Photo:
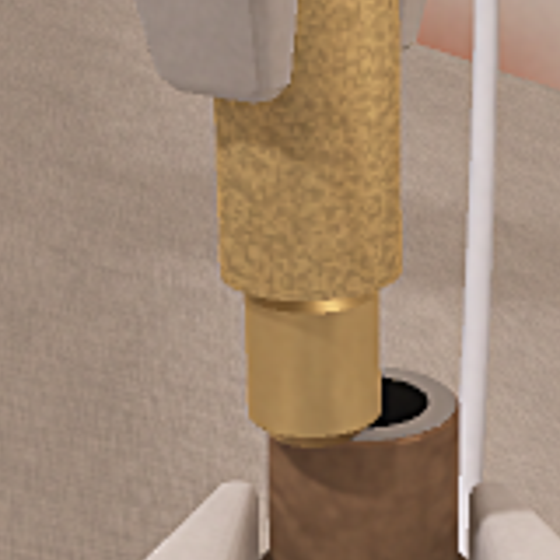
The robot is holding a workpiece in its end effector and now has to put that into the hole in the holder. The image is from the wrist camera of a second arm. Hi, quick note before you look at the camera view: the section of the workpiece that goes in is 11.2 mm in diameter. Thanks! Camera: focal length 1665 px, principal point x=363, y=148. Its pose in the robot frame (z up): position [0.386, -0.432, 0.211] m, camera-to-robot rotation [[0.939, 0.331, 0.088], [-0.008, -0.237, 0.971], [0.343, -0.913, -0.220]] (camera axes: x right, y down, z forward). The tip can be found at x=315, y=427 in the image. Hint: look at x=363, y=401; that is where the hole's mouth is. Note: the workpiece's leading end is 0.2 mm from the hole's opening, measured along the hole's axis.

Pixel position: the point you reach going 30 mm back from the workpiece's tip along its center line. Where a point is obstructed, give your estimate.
x=306, y=80
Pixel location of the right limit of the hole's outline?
x=428, y=401
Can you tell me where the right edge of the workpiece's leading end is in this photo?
x=361, y=427
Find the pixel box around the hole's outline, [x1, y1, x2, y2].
[298, 376, 428, 428]
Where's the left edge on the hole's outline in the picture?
x=298, y=401
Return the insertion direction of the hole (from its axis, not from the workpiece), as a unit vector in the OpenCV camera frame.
[0.00, 0.97, 0.26]
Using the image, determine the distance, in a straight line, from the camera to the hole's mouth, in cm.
14.8 cm
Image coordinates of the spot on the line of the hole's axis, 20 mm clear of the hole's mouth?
x=363, y=182
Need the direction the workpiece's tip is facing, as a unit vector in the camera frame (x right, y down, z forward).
[0.01, 0.97, 0.25]
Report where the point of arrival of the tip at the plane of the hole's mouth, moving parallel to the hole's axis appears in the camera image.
x=315, y=430
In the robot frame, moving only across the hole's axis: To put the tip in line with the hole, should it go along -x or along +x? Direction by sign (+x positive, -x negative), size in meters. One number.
0.004
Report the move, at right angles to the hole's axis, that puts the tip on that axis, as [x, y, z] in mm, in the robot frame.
[3.9, 6.0, 1.5]
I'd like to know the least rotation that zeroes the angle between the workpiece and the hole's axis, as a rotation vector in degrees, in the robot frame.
[0, 1, 0]
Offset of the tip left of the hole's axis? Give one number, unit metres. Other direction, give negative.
0.004
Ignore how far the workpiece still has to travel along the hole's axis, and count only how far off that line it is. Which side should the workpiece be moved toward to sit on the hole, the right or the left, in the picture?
right
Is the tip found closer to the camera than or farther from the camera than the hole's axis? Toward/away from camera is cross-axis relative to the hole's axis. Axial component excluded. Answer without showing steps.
closer
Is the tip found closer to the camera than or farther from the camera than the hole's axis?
closer
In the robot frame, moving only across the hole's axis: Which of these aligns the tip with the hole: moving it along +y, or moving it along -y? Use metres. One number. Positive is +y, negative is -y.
0.006
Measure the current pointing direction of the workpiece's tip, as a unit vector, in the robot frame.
[0.36, 0.01, -0.93]
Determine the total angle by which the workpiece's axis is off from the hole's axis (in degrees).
1 degree
